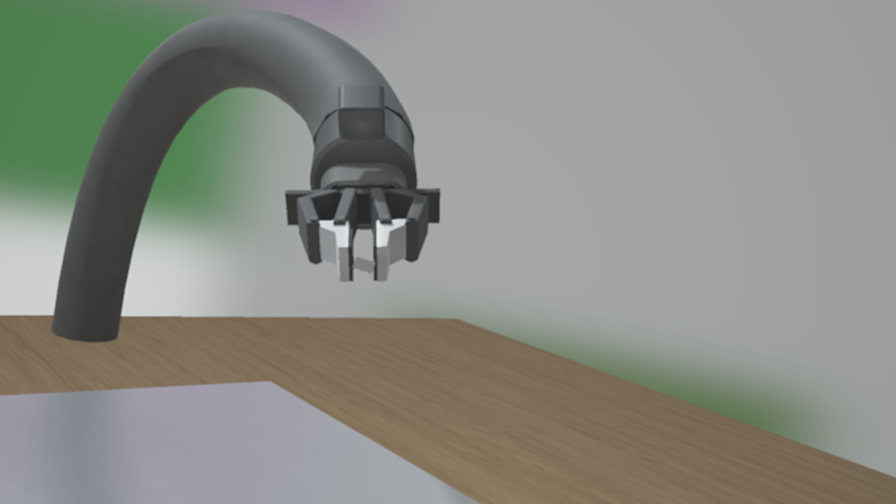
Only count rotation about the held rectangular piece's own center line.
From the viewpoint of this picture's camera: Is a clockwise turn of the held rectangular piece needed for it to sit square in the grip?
no
